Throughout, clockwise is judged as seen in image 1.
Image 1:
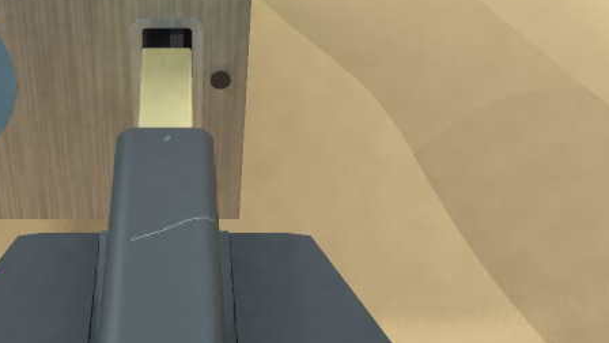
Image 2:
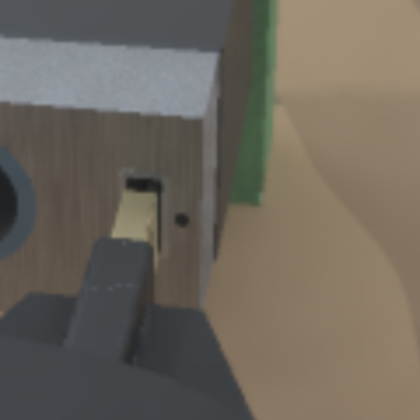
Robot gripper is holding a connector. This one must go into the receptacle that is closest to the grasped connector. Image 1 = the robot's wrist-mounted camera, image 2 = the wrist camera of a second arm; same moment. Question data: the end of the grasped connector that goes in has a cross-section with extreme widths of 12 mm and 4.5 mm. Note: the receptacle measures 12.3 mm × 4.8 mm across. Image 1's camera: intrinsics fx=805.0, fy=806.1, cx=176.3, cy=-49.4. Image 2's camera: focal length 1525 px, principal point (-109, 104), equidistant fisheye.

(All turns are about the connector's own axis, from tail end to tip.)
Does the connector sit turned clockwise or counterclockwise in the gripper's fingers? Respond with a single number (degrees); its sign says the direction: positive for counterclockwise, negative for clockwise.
0
